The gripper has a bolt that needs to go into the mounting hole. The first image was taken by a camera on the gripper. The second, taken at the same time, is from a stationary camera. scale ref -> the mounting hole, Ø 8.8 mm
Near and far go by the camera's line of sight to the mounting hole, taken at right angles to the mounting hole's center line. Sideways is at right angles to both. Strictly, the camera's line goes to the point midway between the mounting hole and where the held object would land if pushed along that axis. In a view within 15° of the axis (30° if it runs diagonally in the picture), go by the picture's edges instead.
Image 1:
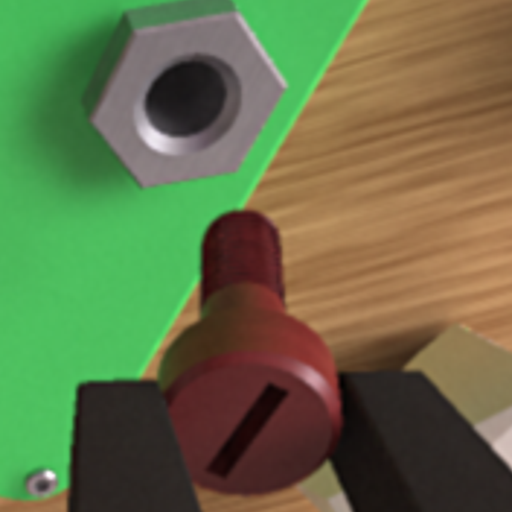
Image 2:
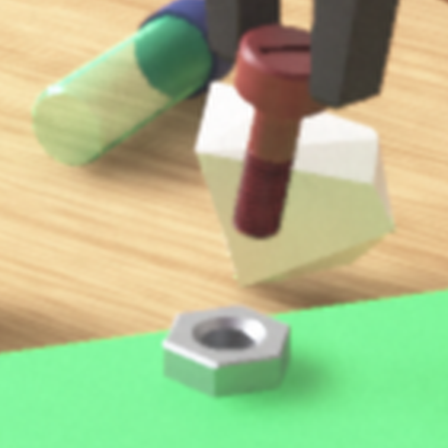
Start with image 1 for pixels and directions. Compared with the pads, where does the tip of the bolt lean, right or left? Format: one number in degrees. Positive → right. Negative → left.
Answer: 13
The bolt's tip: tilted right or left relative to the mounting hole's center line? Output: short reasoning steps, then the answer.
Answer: Tip at (240, 241)
30 mm back along its center line: (245, 412)
If it were straight, that would be at (324, 419)
The difference has a component of 67.6 px left
At about 12.29 px/mm, that's 67.6 / 12.29 = 5.5 mm
Its rear end leans asin(5.5 / 30) = 11° that way, so its tip points right
Final answer: Right
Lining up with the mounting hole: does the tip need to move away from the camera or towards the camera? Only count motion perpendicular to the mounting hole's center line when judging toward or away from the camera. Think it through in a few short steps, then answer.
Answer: Image 1: tip at (240, 241), mounting hole at (187, 105)
Image 2: tip at (256, 225), mounting hole at (228, 333)
Let g be the gap along the axis, d the offset away from image 1's camera, and s the offset to the right in image 1
s ≈ -1.2 mm
In image 1 it looks 14.7 mm out along the axis: 0.47 g + 0.88 d + 0.01 s = 14.7
In image 2 it looks 16.9 mm out along the axis: 0.88 g + 0.44 d + 0.15 s = 16.9
Solving: g = 15.1 mm, d = 8.7 mm
Final answer: Towards
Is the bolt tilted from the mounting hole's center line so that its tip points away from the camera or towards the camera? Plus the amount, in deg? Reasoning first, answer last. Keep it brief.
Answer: Tip at (240, 241)
30 mm back along its center line: (245, 412)
If it were straight, that would be at (324, 419)
The difference has a component of 33.0 px towards the camera
At about 8.9 px/mm, that's 33.0 / 8.9 = 3.7 mm
Its rear end leans asin(3.7 / 30) = 7° that way, so its tip points away from the camera
Final answer: Away, 7°
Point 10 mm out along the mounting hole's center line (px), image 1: (208, 147)
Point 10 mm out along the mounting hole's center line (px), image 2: (229, 276)
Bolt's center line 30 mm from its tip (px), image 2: (288, 64)
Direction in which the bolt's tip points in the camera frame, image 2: [-0.21, 0.80, 0.56]
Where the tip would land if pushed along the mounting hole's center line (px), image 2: (253, 311)
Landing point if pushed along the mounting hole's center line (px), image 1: (207, 173)
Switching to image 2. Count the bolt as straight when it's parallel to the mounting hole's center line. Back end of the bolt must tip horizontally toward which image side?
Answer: Left
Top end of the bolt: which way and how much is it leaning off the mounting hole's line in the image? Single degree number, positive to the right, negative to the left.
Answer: 8°
